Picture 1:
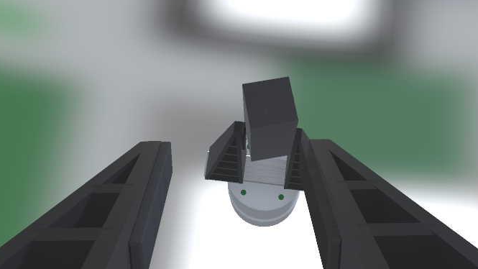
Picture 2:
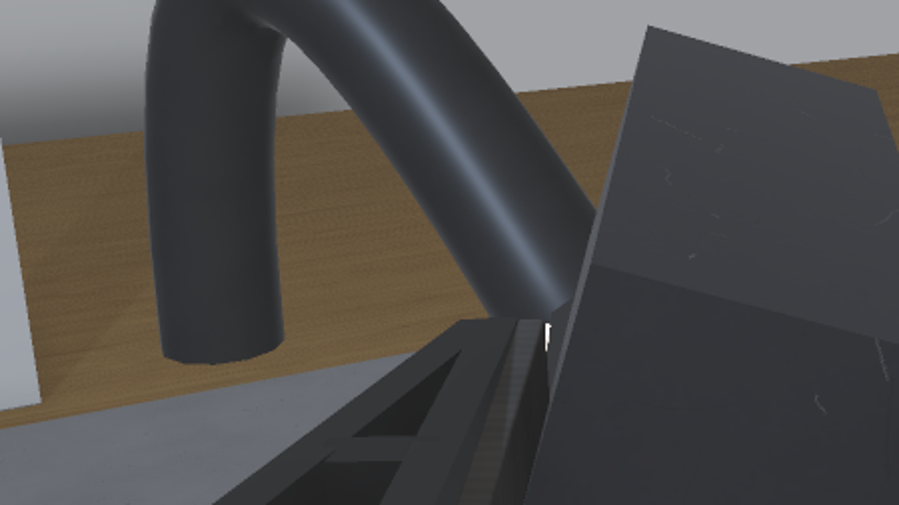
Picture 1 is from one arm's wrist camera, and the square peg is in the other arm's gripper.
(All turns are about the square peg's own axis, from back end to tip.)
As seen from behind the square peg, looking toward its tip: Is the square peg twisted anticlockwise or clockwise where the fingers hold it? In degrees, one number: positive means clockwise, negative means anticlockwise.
17
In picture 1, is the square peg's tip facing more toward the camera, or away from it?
toward
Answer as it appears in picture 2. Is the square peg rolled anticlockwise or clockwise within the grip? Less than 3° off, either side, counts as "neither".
clockwise
